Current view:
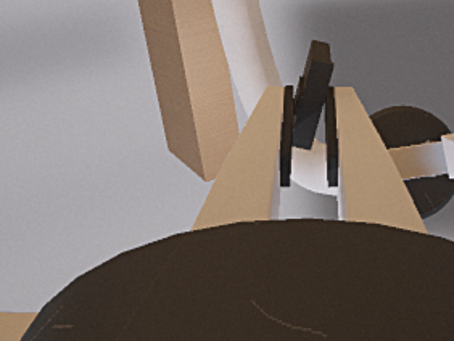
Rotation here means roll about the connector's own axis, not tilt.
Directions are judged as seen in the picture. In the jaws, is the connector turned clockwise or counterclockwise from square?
Clockwise

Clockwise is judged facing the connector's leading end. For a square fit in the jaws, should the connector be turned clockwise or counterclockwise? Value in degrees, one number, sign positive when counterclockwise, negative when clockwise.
-13

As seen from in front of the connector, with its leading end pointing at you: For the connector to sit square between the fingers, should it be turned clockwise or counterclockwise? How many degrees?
13° clockwise

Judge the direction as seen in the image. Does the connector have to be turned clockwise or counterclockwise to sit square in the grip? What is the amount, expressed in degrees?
13° counterclockwise
